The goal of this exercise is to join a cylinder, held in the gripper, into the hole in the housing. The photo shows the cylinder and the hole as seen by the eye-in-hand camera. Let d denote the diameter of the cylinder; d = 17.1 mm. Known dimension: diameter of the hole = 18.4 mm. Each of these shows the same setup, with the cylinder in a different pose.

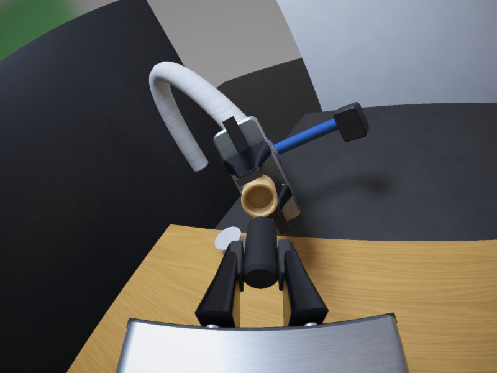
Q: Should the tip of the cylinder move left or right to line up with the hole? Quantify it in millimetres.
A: 1 mm left
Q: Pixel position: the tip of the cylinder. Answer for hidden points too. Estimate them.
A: [261, 227]

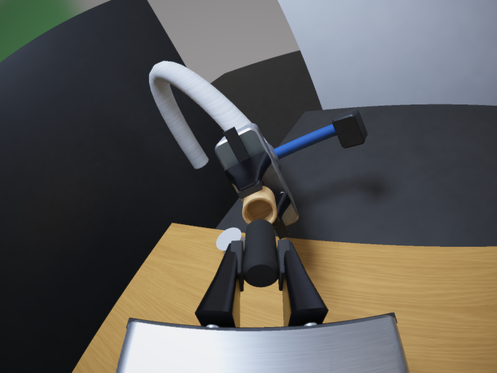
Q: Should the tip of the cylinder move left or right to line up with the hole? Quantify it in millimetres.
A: 0 mm
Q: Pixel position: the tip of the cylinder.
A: [260, 230]
